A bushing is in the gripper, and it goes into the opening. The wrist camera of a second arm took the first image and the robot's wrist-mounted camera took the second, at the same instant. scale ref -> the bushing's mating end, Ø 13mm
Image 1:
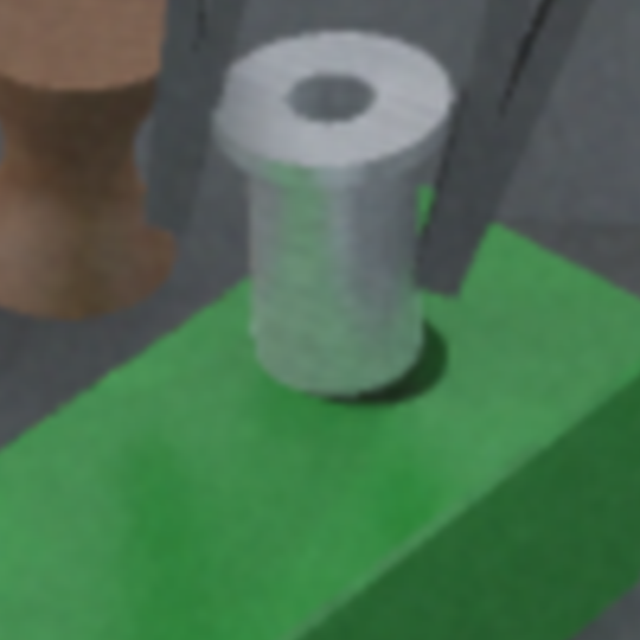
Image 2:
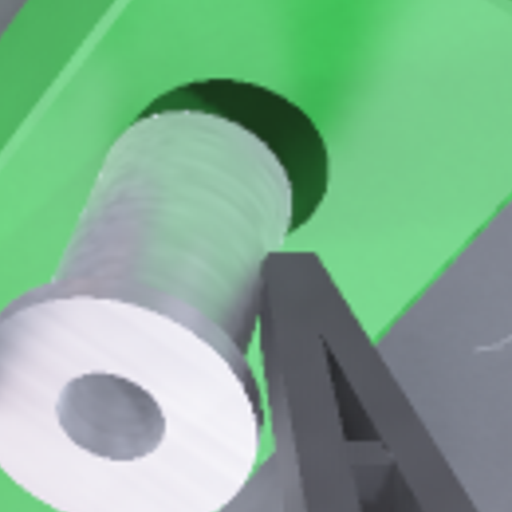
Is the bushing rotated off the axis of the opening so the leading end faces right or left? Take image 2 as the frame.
Right

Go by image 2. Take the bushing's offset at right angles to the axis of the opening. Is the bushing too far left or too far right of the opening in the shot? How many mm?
Left, 1.6 mm

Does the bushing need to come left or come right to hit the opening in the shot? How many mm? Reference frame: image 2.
Right, 1.6 mm

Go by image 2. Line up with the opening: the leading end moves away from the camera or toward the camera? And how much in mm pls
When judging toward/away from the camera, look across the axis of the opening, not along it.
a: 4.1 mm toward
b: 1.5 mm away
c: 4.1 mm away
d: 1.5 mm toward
d

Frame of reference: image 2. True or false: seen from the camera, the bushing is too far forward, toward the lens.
False
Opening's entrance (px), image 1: [360, 350]
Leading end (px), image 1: [337, 342]
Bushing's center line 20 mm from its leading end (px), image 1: [332, 132]
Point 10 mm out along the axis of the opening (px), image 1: [372, 250]
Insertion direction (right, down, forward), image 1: [0.03, 0.72, 0.70]
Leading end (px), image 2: [196, 192]
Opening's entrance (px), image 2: [225, 165]
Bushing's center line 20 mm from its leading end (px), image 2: [123, 383]
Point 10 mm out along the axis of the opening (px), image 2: [210, 256]
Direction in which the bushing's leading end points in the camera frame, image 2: [0.25, -0.51, 0.83]
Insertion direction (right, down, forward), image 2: [0.13, -0.52, 0.84]
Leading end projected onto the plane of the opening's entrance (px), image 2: [199, 178]
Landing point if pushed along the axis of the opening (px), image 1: [335, 357]
